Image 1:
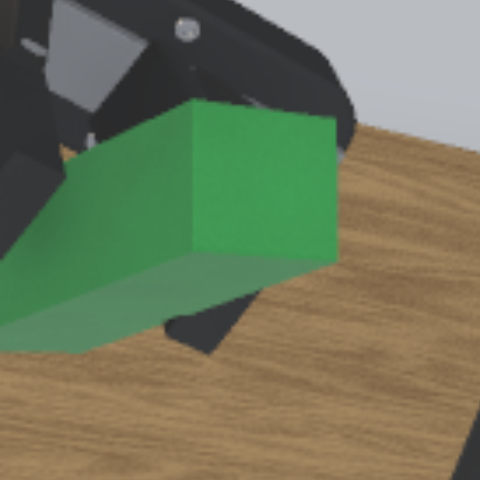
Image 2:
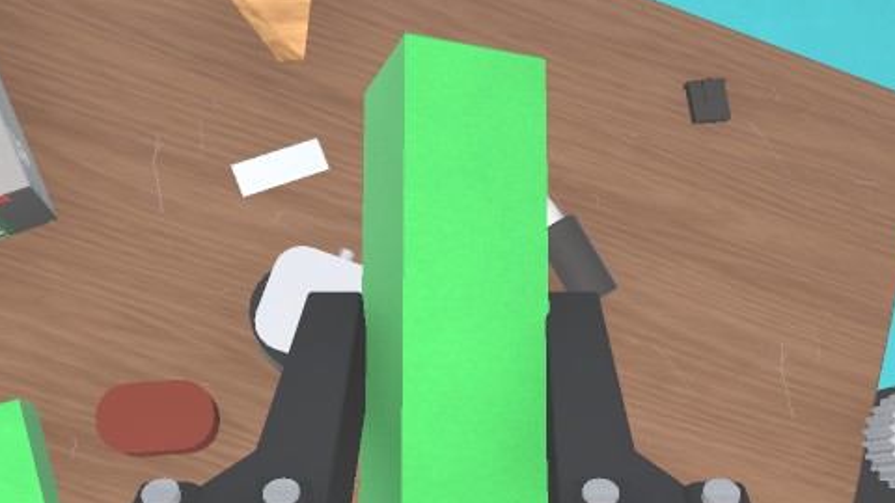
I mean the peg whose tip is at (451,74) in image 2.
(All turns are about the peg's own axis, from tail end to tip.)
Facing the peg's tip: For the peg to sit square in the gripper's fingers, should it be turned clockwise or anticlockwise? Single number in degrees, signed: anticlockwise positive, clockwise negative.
-22.3
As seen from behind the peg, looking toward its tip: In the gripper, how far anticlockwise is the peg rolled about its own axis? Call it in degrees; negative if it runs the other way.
-22.3
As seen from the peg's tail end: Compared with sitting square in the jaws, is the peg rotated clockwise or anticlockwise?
clockwise
